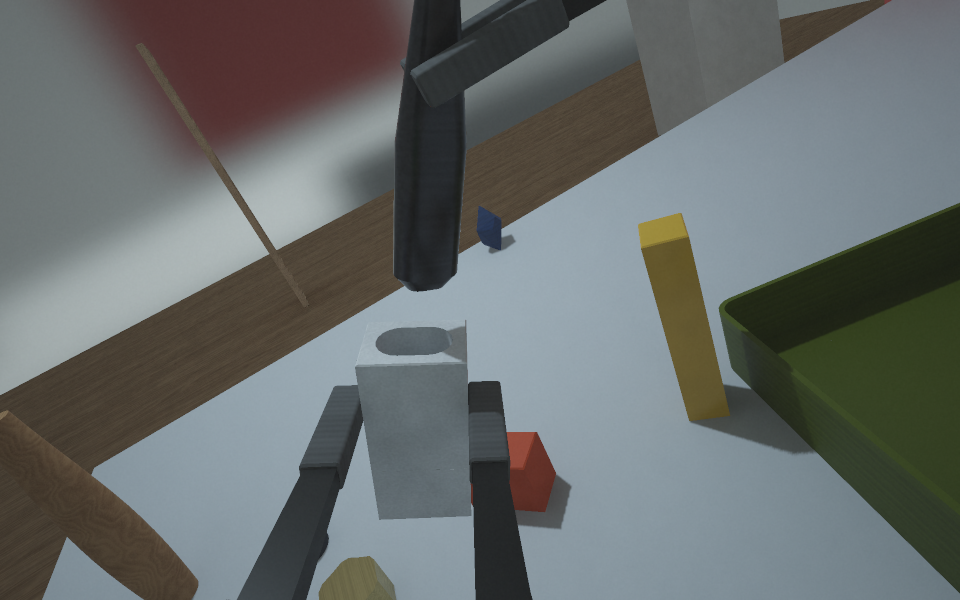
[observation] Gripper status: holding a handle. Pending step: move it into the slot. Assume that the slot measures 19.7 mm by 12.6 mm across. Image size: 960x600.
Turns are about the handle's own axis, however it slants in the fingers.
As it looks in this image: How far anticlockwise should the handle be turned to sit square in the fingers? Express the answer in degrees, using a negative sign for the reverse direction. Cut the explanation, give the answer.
-11

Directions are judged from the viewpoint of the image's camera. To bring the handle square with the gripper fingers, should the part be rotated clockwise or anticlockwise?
Clockwise

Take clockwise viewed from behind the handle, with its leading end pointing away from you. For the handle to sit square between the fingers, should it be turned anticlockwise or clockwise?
Clockwise
